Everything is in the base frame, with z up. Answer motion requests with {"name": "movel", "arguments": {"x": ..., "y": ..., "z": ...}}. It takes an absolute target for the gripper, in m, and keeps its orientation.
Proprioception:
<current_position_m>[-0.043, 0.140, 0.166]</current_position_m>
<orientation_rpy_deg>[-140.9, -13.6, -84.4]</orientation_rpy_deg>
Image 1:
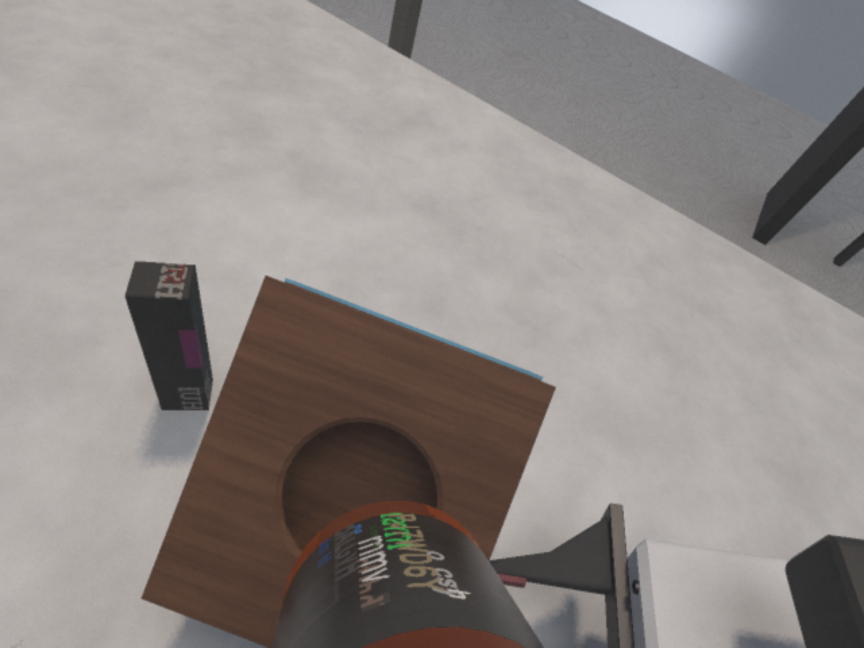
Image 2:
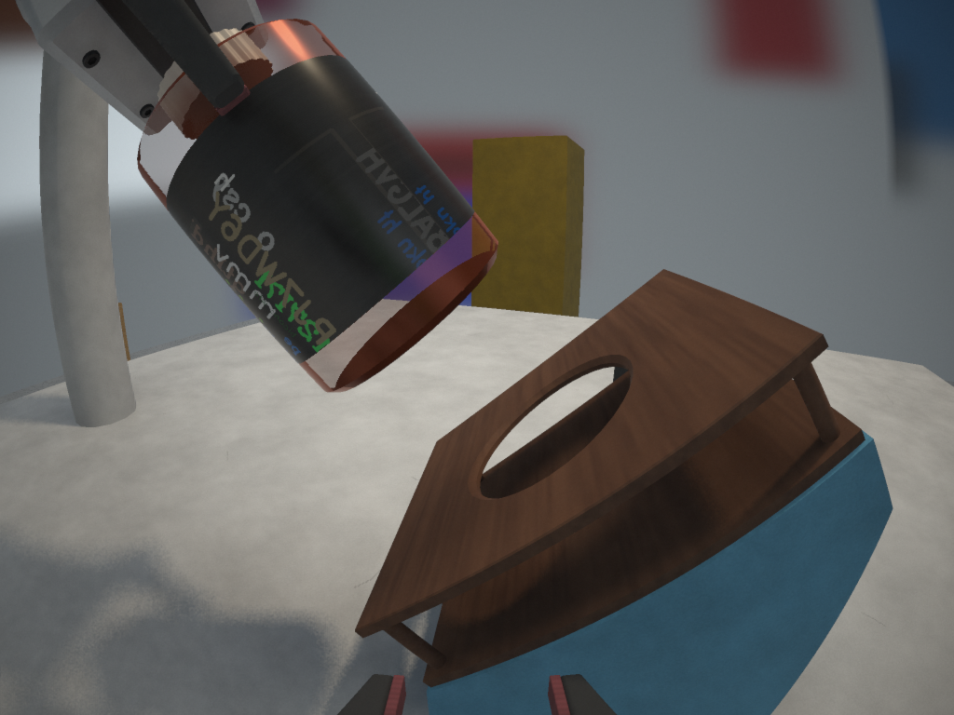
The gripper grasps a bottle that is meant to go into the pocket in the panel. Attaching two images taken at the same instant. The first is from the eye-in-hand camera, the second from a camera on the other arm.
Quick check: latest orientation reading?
[-140.9, -13.6, -84.4]
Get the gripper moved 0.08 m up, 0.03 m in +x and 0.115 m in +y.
{"name": "movel", "arguments": {"x": -0.013, "y": 0.255, "z": 0.246}}
